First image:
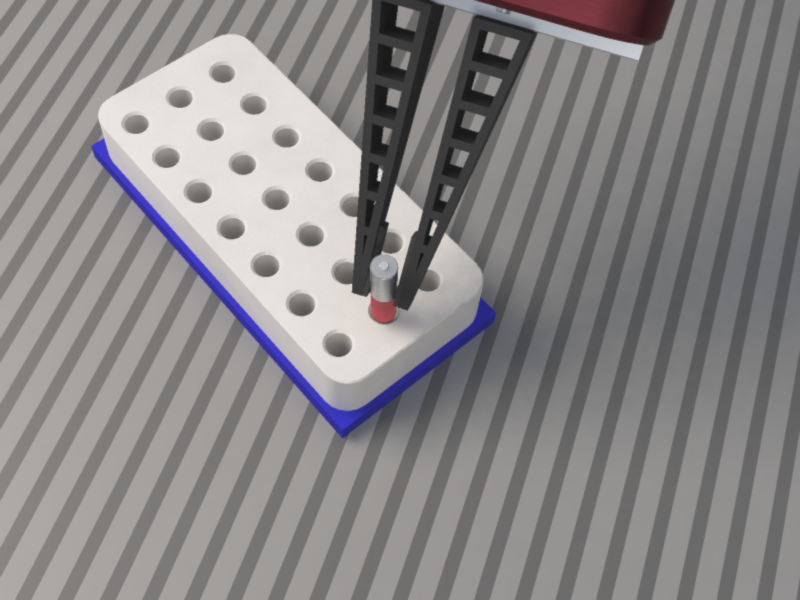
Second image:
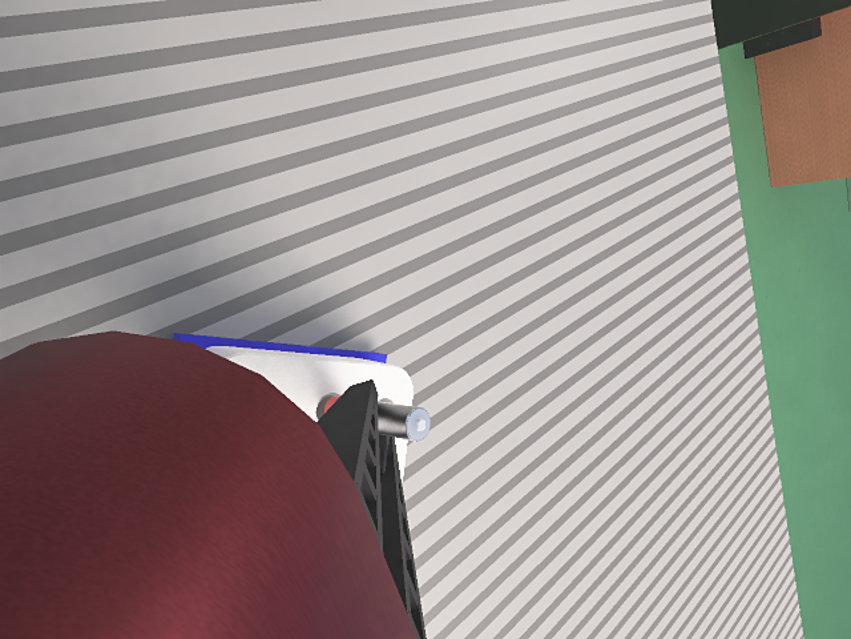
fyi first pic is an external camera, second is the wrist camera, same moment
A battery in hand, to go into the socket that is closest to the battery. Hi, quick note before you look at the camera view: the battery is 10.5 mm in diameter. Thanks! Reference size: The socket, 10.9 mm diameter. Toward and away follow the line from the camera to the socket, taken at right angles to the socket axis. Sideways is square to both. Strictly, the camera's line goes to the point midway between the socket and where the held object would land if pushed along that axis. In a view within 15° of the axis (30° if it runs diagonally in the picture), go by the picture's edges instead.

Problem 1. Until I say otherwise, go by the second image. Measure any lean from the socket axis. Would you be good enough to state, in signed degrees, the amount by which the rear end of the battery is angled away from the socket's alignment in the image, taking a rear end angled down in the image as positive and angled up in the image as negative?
-5.8°
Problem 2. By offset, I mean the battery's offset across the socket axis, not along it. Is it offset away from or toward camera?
Away
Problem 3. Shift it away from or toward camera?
Toward
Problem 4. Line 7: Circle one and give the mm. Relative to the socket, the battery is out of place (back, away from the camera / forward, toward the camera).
Back, away from the camera, 1 mm
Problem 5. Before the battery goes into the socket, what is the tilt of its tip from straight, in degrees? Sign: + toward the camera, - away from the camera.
+4.7°
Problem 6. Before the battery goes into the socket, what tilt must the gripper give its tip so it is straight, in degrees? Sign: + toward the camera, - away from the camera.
-4.7°
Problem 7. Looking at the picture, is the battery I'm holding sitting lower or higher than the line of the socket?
higher
